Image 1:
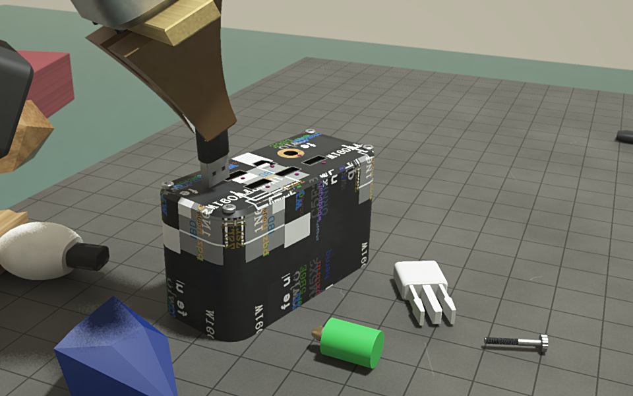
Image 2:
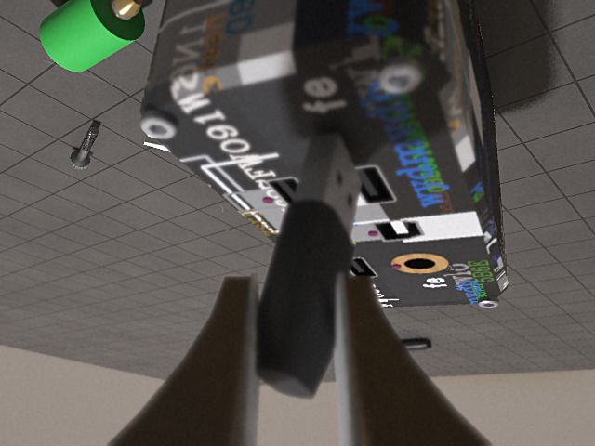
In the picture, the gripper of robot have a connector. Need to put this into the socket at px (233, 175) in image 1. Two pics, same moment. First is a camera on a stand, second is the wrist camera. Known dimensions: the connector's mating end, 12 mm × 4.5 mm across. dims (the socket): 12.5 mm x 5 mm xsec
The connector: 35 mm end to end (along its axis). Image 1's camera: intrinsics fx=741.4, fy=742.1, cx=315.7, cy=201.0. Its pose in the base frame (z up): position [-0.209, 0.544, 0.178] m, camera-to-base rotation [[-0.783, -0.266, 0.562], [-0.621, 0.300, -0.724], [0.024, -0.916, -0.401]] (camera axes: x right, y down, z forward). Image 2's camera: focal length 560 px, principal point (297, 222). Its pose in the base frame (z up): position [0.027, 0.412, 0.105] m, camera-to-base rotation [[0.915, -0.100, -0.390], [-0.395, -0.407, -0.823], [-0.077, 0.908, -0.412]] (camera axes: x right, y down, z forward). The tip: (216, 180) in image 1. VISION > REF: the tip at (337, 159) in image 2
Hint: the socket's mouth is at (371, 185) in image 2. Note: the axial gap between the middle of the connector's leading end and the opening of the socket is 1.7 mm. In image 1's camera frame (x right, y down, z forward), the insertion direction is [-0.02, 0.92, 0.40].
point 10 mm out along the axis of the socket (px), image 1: (233, 153)
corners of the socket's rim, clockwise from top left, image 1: (219, 178), (239, 170), (248, 173), (227, 181)
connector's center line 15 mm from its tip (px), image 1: (213, 149)
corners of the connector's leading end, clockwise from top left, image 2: (310, 134), (339, 132), (362, 182), (335, 183)
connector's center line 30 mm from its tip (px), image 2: (293, 347)
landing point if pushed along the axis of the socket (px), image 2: (338, 150)
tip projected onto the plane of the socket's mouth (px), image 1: (216, 184)
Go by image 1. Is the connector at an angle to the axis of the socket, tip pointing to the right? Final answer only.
yes
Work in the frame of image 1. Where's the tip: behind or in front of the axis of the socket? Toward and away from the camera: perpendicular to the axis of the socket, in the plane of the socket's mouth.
in front
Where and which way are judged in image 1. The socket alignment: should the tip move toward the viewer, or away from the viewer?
away
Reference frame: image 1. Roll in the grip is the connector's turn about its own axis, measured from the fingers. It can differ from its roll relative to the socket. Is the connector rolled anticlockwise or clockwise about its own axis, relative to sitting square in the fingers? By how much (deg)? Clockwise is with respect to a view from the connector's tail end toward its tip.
anticlockwise, 21°
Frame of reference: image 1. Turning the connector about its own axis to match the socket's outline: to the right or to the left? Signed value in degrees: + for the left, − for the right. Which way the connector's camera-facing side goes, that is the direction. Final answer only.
-1
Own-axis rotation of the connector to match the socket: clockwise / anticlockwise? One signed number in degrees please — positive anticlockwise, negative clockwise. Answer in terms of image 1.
1
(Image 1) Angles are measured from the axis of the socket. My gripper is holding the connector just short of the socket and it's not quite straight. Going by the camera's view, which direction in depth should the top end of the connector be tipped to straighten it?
Away from the camera
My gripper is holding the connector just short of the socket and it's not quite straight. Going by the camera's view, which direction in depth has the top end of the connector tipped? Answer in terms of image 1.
Toward the camera
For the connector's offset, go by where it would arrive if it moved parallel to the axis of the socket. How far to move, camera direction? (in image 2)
11.1 mm away from the camera.
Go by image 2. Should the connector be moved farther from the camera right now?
Yes
